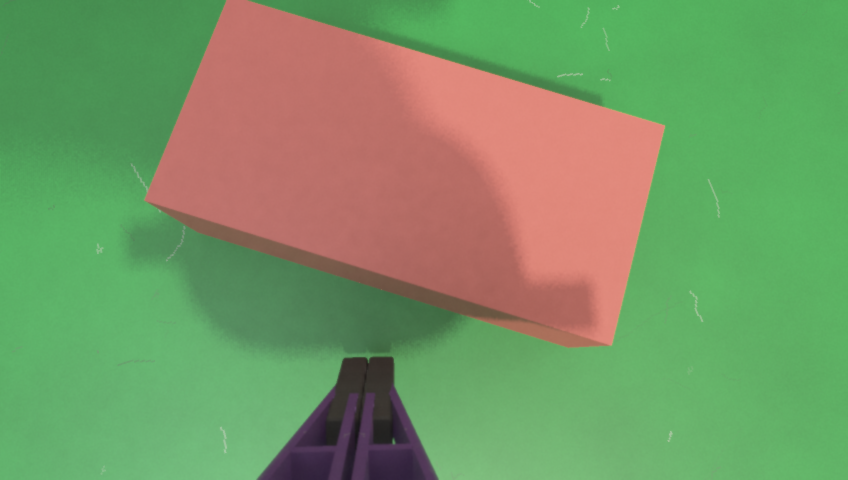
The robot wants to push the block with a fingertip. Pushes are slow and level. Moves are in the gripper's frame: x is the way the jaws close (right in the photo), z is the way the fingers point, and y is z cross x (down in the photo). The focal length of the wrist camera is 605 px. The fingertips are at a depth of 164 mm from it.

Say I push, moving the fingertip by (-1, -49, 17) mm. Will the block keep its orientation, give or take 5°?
No
